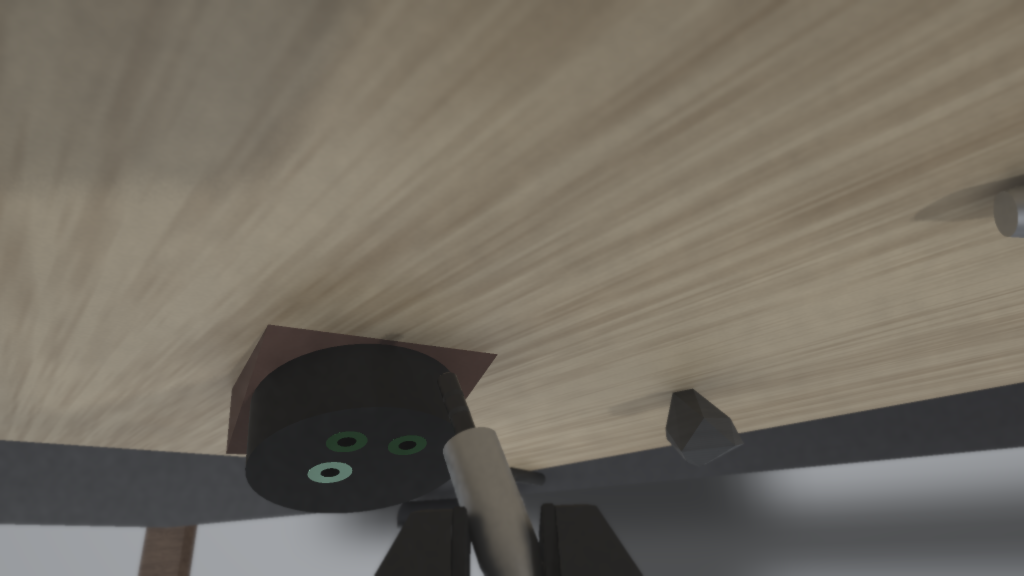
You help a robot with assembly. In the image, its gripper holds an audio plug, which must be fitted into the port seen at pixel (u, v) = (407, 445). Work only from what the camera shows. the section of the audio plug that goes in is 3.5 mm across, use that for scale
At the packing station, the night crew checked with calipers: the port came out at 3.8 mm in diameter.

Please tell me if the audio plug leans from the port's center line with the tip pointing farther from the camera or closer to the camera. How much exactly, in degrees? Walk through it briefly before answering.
If it were straight, the audio plug would be seen about 56° from end-on
It's seen about 54° from end-on
Its back end leans 56 - 54 = 2° closer to the camera, so its tip points farther from the camera
Final answer: Farther, 2°
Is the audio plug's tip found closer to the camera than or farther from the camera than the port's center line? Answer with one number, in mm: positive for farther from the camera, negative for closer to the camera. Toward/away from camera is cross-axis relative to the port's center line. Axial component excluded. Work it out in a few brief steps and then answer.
Tip at (446, 376), port at (407, 445)
Gap along the axis ≈ 5.4 mm
Pushed straight in, it lands at (442, 352)
Its miss has a component of 86.3 px closer to the camera
Scale that way ≈ 2.76 px/mm
Offset = 86.3 / 2.76 = 31.3 mm
Final answer: -31.3
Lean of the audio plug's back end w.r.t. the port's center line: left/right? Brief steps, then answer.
Tip at (446, 376)
30 mm back along its center line: (503, 538)
If it were straight, that would be at (473, 550)
The difference has a component of 30.8 px right
At about 7.05 px/mm, that's 30.8 / 7.05 = 4.4 mm
Its back end leans asin(4.4 / 30) = 8° that way, so its tip points left
Final answer: Right
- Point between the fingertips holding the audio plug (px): (504, 518)
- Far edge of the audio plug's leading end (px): (446, 381)
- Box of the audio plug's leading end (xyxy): [439, 372, 452, 381]
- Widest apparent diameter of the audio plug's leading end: 14 px
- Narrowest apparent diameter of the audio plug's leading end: 8 px
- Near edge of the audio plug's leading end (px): (445, 372)
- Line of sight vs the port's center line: 61°
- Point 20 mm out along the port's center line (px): (416, 538)
